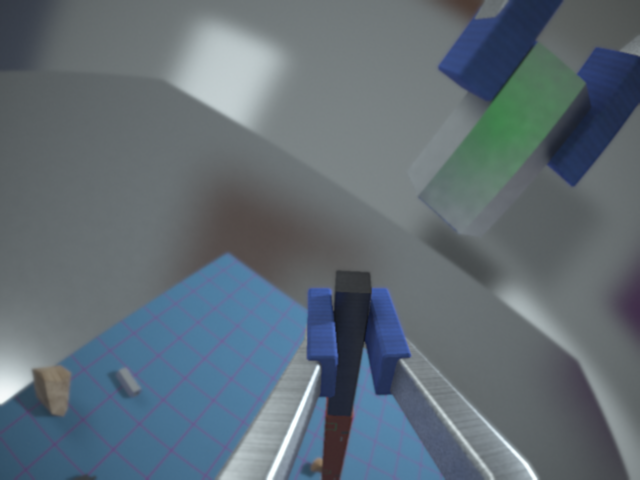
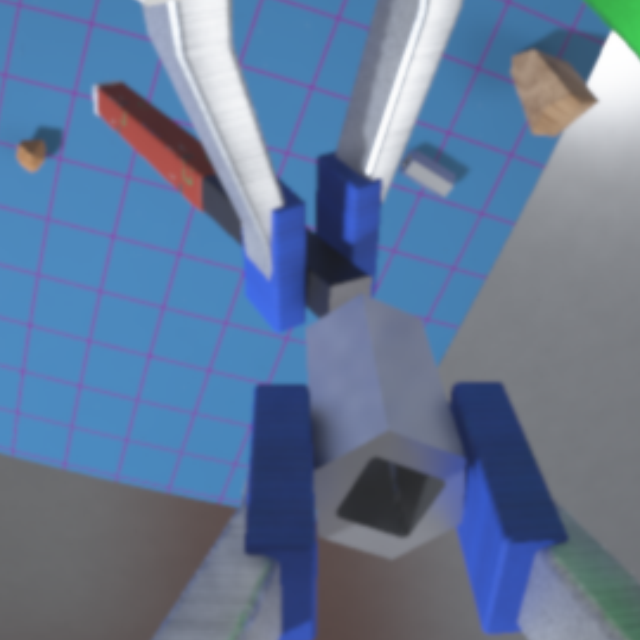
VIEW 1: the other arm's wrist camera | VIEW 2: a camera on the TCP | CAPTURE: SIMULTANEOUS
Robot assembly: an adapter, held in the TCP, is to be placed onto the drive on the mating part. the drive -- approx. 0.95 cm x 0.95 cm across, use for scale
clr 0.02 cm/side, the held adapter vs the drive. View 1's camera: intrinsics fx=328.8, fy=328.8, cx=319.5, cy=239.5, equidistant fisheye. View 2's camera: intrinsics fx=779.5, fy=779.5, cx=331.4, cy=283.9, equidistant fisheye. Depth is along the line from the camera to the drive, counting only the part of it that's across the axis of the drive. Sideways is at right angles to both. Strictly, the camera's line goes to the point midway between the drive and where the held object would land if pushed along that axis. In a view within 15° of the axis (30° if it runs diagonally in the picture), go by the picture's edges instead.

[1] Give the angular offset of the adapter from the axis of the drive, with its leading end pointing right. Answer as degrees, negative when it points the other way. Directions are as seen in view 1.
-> -30
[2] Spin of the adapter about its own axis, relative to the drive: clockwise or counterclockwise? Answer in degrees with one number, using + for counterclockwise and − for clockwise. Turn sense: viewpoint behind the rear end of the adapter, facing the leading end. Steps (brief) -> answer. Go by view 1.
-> Across its leading end, its midline runs from [408, 174] to [477, 236]
Matched to the drive, that would run from [407, 180] to [475, 227]
So it's rolled about 25° clockwise
Answer: -25
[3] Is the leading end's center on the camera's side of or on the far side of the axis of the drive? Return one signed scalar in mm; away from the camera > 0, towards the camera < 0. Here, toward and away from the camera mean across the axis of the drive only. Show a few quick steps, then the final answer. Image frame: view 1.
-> View 1: leading end at [443, 205], drive at [353, 281]
View 2: leading end at [364, 351], drive at [350, 302]
Let g be the gap along the axis, d the offset away from view 1's camera, and s the offset to the right in view 1
s ≈ 17.8 mm
In view 1 it looks 16.2 mm out along the axis: 0.81 g + 0.59 d - 0.08 s = 16.2
In view 2 it looks 4.1 mm across the axis (down is positive): 0.81 d + 0.58 s = 4.1
Solving: g = 27.4 mm, d = -7.7 mm
Answer: -7.7
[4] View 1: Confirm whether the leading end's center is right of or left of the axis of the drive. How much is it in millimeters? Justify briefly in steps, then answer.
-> Leading end at [443, 205], drive at [353, 281]
Gap along the axis ≈ 27.2 mm
Pushed straight on, it lands at [420, 310]
Its miss has a component of 71.1 px right
Scale that way ≈ 3.99 px/mm
Offset = 71.1 / 3.99 = 17.8 mm
Answer: 17.8 mm right
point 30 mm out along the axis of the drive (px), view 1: [362, 169]
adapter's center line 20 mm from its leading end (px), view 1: [508, 127]
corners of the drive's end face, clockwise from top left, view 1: [335, 269], [370, 271], [372, 293], [334, 291]
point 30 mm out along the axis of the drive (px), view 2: [447, 386]
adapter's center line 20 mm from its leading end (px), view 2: [378, 427]
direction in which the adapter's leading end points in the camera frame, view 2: [-0.05, -0.42, 0.91]
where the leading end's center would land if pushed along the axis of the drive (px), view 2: [278, 272]
